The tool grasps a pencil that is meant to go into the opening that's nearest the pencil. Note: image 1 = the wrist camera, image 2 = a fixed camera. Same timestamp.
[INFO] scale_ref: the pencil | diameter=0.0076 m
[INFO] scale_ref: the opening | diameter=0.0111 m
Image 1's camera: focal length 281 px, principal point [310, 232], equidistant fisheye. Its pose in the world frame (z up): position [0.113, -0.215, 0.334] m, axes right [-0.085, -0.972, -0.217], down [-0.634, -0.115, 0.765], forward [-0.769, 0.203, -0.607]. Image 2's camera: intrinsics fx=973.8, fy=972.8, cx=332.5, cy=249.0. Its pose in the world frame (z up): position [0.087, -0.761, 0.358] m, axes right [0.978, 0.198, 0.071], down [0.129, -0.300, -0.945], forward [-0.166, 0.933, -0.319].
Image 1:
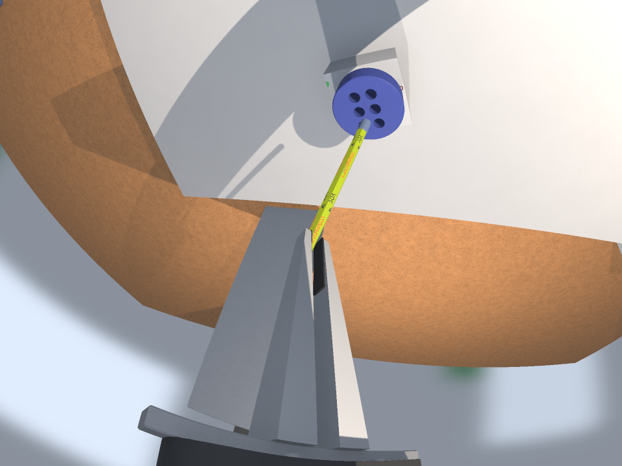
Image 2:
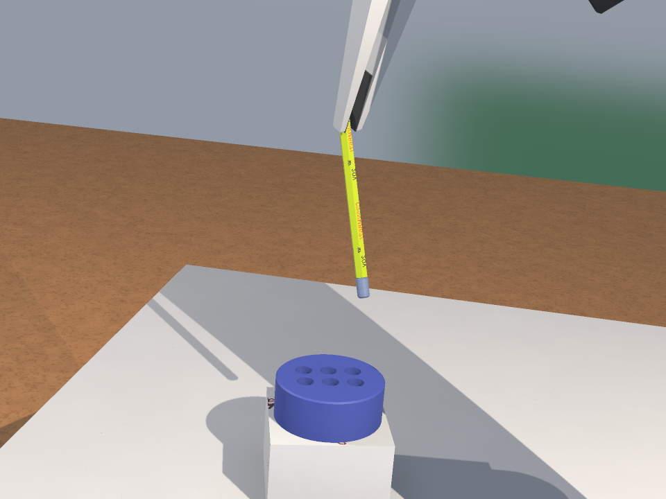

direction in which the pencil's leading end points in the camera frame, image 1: [0.40, -0.84, 0.36]

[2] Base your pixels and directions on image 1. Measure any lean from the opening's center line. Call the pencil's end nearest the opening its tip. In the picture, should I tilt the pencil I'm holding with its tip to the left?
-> Yes
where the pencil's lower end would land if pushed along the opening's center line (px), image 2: [356, 382]
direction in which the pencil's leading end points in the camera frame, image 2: [0.11, 0.99, 0.06]
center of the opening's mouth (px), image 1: [370, 94]
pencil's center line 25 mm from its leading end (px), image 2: [359, 257]
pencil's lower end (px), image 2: [363, 297]
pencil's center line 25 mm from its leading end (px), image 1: [356, 143]
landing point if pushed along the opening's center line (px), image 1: [370, 93]
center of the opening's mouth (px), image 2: [355, 382]
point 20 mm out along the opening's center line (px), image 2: [358, 353]
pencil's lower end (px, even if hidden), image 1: [366, 121]

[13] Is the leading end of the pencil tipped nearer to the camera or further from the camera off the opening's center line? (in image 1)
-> nearer
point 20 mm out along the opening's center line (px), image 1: [369, 102]
